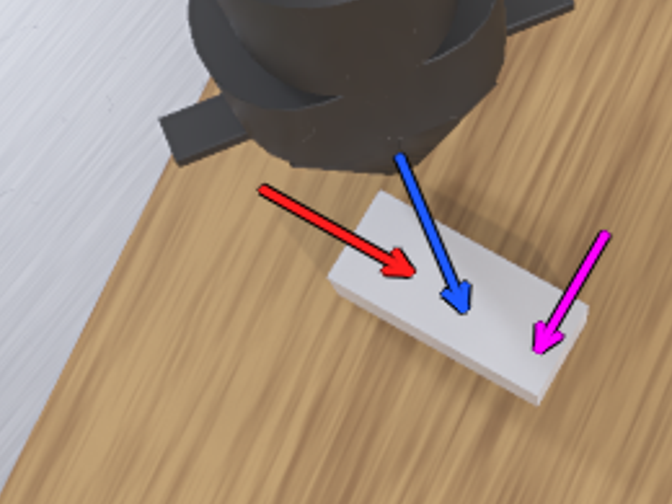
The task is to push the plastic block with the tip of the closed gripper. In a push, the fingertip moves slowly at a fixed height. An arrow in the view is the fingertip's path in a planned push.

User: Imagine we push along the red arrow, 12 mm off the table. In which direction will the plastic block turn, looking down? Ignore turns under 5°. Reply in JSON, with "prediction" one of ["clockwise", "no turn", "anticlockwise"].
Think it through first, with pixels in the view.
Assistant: The push goes from [263, 189] to [409, 271].
In the view, it goes mostly right.
The center of mass is at [460, 300].
The push's line passes through the center of mass.
Pushing right, through the center of mass, slides it with almost no turn.
Answer: {"prediction": "no turn"}
